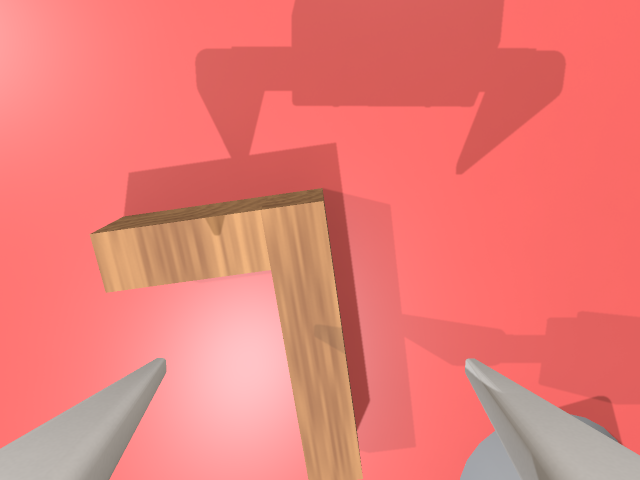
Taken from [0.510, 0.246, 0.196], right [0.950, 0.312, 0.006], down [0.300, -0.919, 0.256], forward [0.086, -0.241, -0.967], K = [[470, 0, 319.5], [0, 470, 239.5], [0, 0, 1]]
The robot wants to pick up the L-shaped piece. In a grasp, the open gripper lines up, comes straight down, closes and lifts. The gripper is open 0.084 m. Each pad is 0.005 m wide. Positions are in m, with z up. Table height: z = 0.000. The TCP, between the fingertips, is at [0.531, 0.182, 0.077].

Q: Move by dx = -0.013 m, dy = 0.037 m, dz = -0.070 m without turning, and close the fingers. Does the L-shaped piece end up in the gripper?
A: No.

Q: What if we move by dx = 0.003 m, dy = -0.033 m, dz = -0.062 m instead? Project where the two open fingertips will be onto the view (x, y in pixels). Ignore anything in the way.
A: [200, 358] and [397, 358]

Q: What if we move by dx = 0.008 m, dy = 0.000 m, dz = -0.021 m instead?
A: [209, 338] and [467, 339]
